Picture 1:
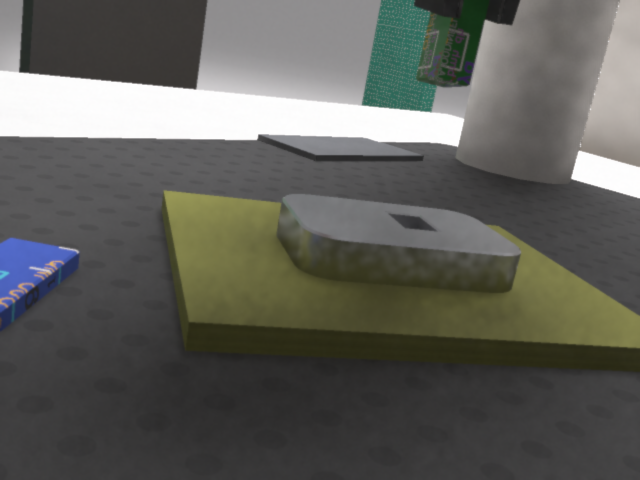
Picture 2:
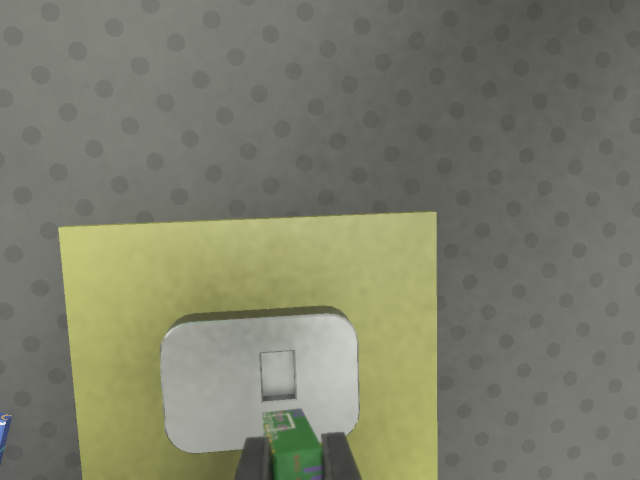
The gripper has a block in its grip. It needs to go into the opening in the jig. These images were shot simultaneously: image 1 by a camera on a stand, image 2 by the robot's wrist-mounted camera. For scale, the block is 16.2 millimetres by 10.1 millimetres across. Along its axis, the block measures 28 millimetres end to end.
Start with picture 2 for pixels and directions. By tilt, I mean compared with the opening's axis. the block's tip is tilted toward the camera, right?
no

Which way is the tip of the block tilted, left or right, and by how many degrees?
Left, 5 degrees

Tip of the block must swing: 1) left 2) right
2

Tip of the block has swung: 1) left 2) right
1
